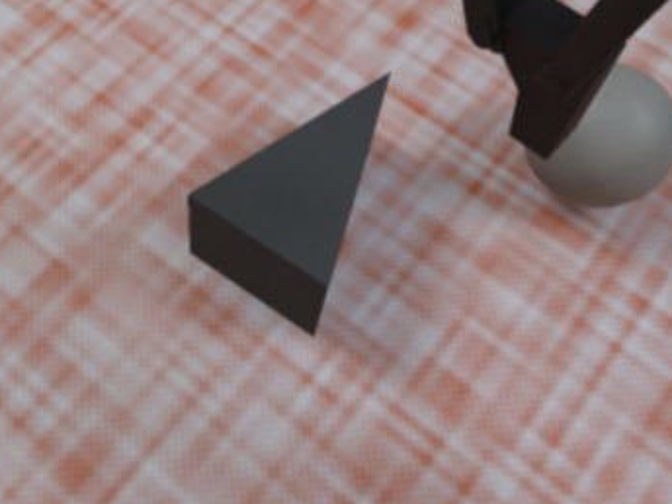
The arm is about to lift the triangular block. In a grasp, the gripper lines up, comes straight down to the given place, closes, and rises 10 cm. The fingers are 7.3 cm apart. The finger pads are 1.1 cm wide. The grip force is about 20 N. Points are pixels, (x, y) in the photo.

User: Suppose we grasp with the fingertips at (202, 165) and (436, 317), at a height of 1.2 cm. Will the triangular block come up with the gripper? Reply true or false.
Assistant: true
